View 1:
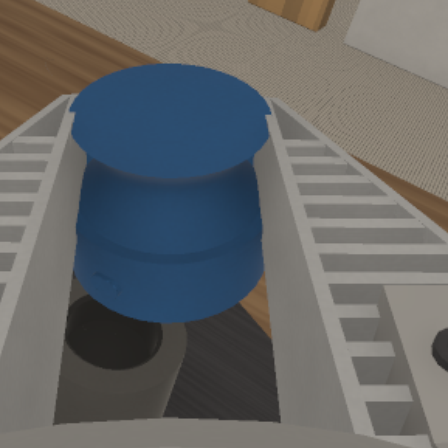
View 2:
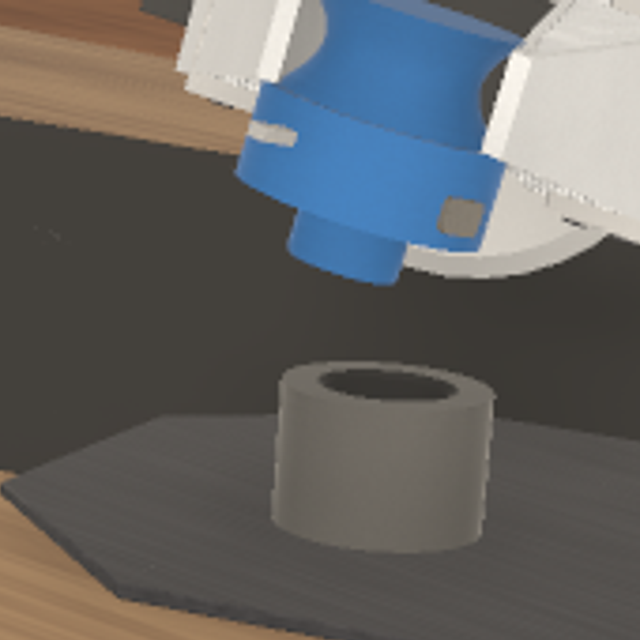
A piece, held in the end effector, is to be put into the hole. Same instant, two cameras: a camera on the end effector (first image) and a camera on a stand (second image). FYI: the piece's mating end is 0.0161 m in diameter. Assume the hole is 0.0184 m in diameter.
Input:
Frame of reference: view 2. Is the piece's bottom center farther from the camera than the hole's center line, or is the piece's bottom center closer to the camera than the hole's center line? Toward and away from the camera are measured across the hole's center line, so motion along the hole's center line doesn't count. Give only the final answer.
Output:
farther
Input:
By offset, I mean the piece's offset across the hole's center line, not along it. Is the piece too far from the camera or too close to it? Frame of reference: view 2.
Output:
Too far from the camera, by 0.7 mm.
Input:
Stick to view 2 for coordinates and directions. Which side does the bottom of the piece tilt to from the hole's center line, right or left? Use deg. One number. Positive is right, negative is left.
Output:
-13
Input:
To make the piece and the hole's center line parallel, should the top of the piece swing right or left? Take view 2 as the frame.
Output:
left
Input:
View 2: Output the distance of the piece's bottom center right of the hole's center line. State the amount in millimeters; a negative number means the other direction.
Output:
-7.9
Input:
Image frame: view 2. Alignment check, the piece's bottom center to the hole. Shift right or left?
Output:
right
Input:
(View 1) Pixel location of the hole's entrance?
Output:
(113, 328)
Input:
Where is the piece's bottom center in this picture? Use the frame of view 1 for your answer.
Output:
(169, 275)
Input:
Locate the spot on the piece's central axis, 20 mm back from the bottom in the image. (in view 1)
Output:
(170, 194)
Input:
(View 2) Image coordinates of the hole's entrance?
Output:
(388, 385)
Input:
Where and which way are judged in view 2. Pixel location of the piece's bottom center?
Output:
(341, 266)
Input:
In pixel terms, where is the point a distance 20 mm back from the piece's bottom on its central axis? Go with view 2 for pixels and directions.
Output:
(383, 126)
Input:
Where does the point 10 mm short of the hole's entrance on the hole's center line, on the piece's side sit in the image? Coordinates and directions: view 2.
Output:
(393, 314)
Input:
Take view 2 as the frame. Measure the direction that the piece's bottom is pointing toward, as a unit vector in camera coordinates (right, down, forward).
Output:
[-0.29, 0.90, 0.33]
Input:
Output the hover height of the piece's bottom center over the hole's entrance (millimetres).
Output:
16.0
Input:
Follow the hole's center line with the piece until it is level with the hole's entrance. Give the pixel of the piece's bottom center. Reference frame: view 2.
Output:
(332, 379)
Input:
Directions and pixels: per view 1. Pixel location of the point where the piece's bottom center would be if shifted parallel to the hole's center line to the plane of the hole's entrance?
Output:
(152, 331)
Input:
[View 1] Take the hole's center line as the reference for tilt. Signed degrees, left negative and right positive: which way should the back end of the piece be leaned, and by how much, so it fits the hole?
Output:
+11°
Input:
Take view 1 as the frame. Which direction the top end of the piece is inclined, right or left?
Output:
It is inclined to the left.
